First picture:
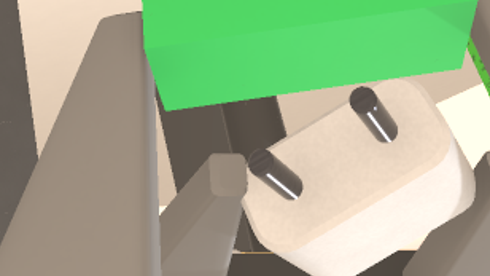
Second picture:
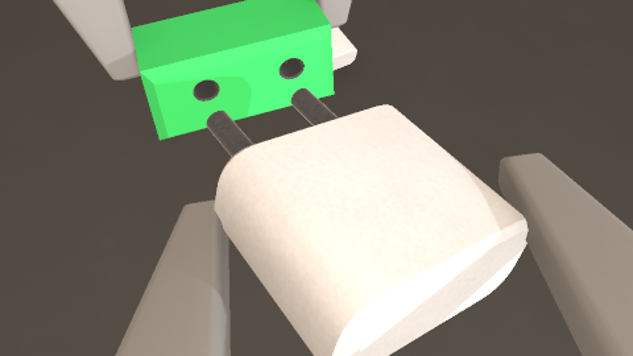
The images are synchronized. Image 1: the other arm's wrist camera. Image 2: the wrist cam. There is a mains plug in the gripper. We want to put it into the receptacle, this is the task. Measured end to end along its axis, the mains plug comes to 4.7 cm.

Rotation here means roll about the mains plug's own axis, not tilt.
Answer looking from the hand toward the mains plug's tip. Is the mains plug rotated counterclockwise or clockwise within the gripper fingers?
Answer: clockwise

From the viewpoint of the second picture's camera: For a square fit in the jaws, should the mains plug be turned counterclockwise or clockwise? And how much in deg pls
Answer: counterclockwise, 20 deg

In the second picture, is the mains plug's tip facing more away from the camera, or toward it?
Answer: away

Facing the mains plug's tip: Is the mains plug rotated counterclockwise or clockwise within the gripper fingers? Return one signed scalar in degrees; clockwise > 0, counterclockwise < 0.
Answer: -20
